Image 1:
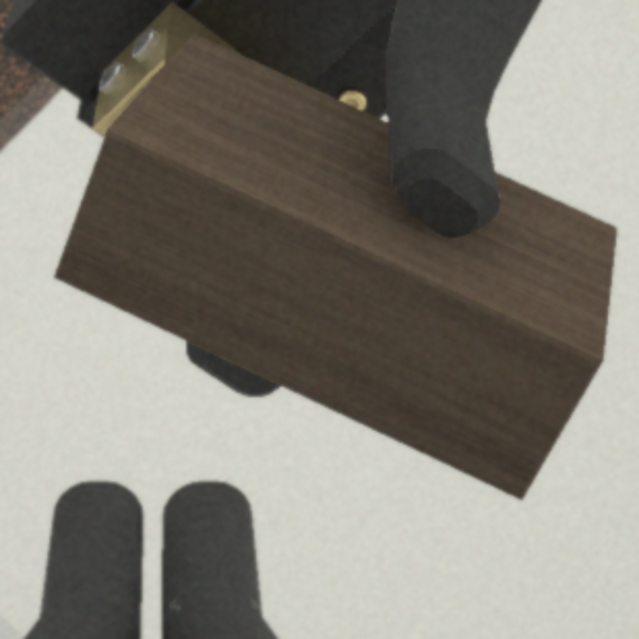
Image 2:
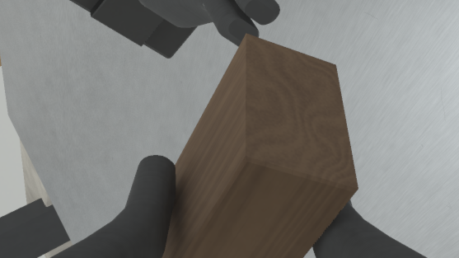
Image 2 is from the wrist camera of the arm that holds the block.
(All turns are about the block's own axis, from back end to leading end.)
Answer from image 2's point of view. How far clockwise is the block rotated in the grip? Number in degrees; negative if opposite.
23
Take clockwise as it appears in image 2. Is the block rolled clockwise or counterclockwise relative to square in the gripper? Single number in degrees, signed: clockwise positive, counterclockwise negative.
23
